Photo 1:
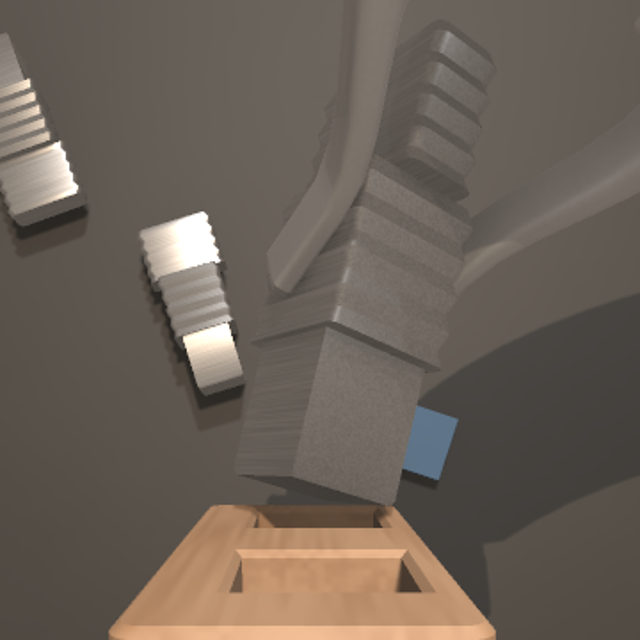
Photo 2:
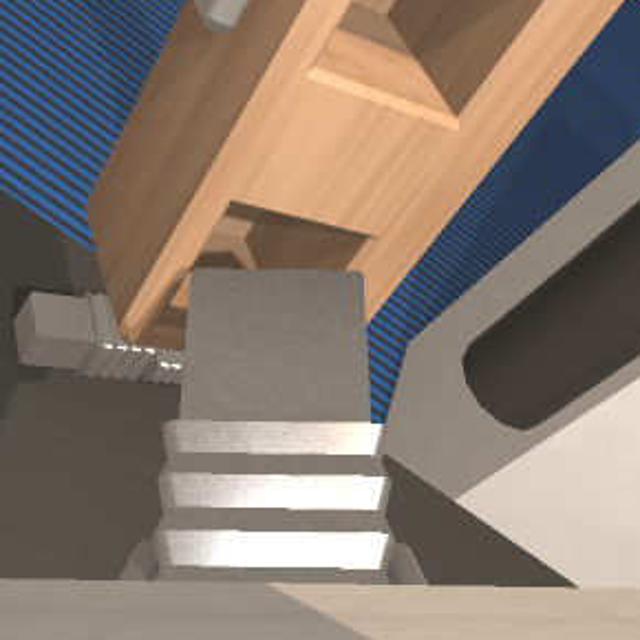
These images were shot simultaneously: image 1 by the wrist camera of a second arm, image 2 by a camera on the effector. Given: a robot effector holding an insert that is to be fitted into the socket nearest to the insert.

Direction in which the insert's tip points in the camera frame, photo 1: [-0.23, 0.97, -0.07]
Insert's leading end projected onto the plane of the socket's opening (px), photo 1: [310, 515]
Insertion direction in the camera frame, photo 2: [-0.29, -0.75, 0.59]
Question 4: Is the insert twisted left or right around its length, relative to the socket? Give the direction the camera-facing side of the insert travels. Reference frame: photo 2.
Left
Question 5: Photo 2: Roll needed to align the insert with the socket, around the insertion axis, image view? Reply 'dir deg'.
cw 31
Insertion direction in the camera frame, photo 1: [0.00, 0.99, 0.15]
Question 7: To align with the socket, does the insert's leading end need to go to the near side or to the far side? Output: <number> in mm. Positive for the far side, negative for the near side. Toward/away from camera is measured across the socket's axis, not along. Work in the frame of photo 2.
-1.9
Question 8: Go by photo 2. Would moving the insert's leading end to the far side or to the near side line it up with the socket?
Near side
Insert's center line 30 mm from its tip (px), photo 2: [273, 517]
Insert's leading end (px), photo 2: [276, 318]
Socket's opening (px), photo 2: [264, 285]
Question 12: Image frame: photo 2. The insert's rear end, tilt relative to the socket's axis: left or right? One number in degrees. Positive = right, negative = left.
-18
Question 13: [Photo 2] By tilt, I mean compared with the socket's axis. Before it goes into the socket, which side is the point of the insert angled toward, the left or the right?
It's angled toward the right.
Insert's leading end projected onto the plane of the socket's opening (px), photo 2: [266, 295]
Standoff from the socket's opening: 4.7 mm
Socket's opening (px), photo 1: [317, 516]
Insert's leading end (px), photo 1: [310, 489]
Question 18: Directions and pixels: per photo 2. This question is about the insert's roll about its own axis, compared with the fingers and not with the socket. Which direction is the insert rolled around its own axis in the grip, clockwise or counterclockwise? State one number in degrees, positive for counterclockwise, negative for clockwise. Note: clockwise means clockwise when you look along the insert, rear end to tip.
0
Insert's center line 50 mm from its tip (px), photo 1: [371, 231]
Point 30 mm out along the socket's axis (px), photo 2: [336, 459]
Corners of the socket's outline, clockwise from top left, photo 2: [233, 207], [372, 241], [290, 350], [158, 329]
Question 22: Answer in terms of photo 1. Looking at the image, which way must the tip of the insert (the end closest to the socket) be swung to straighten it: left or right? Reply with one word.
right
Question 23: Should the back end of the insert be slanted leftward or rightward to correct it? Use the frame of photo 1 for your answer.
It should be slanted leftward.
